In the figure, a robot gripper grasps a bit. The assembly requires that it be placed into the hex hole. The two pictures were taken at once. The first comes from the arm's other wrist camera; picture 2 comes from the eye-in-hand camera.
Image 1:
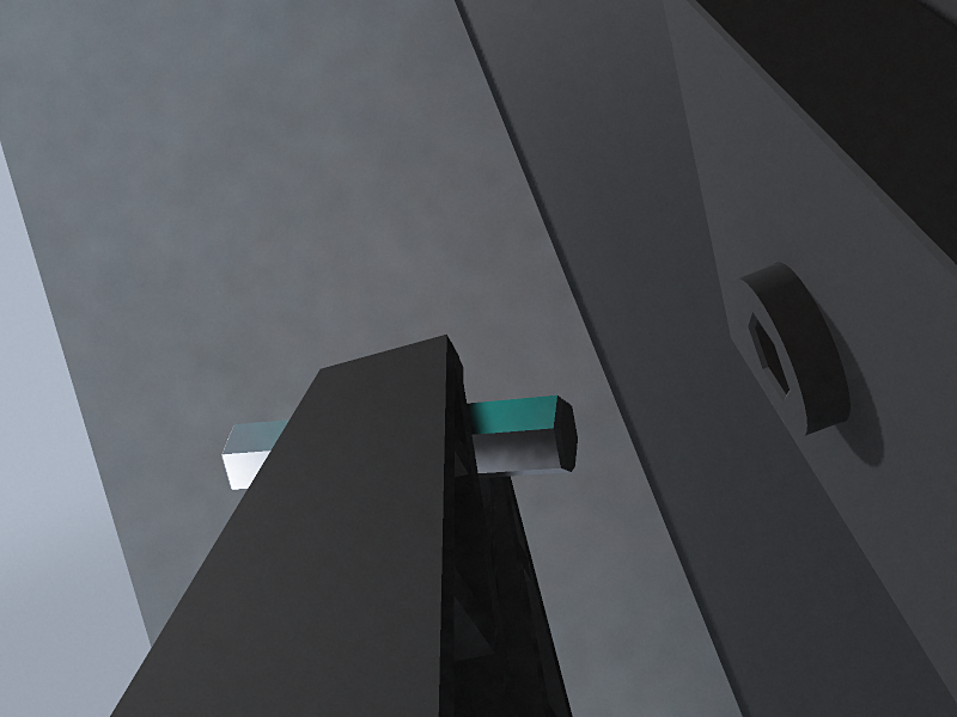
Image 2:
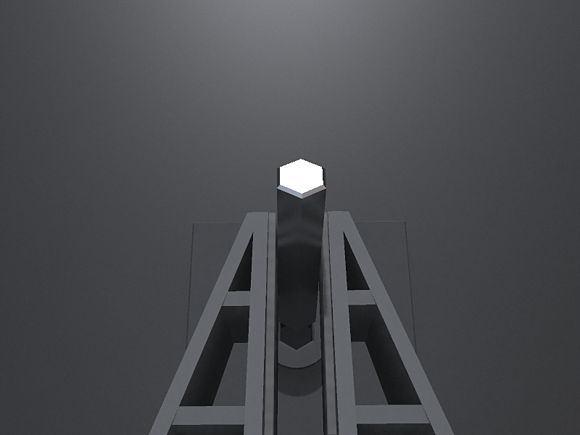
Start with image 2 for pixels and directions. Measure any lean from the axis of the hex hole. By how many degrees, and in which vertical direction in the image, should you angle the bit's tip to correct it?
21° up

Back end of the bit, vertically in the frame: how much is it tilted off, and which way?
21°, up

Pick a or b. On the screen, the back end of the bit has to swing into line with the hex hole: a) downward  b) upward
a
